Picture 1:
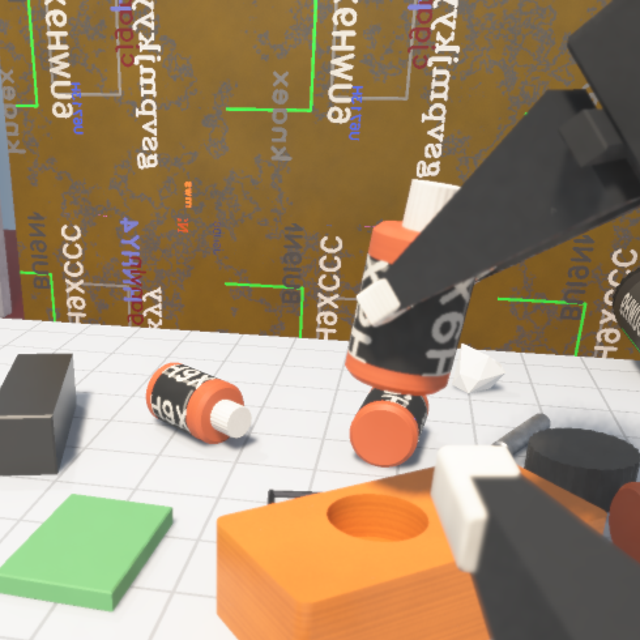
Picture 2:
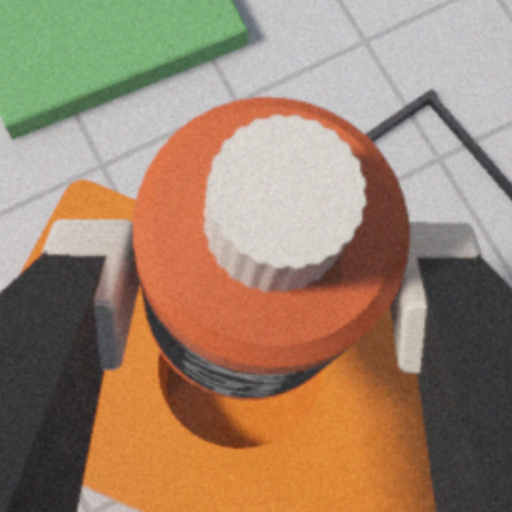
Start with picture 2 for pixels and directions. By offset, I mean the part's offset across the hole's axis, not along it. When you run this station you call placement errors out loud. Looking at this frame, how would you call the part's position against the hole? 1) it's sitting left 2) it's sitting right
2
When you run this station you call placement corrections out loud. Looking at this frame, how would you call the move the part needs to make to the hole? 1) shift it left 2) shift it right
1
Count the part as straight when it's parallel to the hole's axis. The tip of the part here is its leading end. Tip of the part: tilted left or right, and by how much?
Left by 6°
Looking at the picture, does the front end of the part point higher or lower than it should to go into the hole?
higher
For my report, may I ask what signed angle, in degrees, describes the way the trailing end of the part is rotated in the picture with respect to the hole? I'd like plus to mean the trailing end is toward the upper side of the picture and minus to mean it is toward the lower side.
-5°
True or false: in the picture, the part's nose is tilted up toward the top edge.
True
